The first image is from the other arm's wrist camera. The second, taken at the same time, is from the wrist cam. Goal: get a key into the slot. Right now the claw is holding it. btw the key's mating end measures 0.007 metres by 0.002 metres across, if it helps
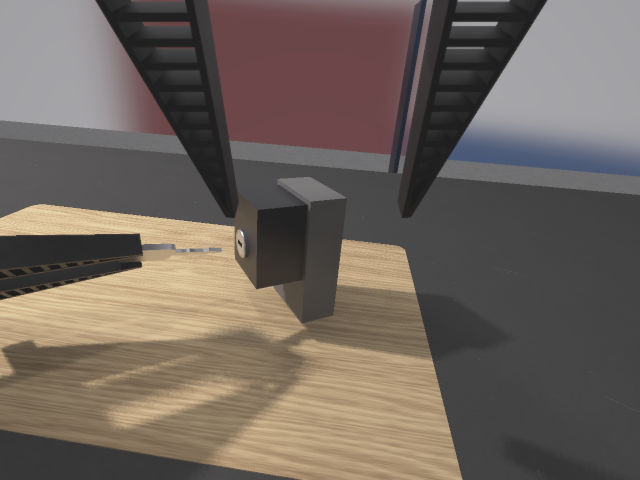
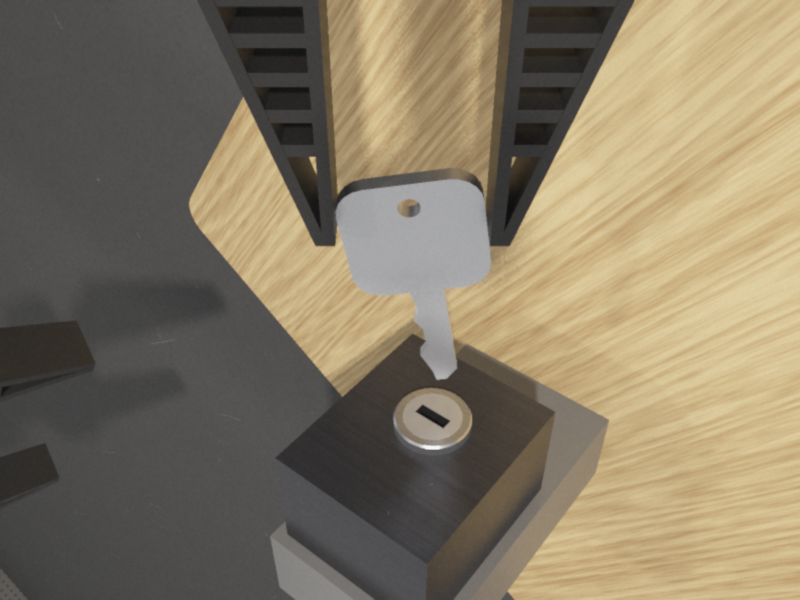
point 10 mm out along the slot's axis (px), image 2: (434, 385)

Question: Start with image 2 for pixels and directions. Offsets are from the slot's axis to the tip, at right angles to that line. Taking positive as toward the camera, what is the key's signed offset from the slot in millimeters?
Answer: -1.8 mm
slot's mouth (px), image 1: (240, 243)
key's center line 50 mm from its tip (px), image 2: (406, 189)
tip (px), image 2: (441, 375)
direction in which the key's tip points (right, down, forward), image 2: [0.15, 0.68, 0.72]

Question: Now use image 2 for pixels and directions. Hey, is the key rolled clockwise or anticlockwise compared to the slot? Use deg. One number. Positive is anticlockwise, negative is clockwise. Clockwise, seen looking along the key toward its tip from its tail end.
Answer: 38
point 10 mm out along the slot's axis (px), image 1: (223, 246)
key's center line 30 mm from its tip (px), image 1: (166, 252)
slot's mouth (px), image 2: (432, 416)
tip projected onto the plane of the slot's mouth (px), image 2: (439, 410)

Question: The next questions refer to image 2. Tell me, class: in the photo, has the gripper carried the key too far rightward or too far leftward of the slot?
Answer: It has carried it too far rightward.

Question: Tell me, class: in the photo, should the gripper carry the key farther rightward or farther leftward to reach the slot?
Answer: It should carry it farther leftward.

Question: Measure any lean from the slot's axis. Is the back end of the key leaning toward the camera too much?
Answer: Yes

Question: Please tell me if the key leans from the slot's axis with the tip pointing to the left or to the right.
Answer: right
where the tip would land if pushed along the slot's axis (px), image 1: (240, 247)
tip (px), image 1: (221, 250)

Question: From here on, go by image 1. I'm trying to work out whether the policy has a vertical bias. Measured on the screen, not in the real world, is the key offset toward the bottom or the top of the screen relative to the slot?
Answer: Bottom

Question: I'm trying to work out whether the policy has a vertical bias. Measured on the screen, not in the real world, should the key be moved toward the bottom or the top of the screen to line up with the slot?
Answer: Top
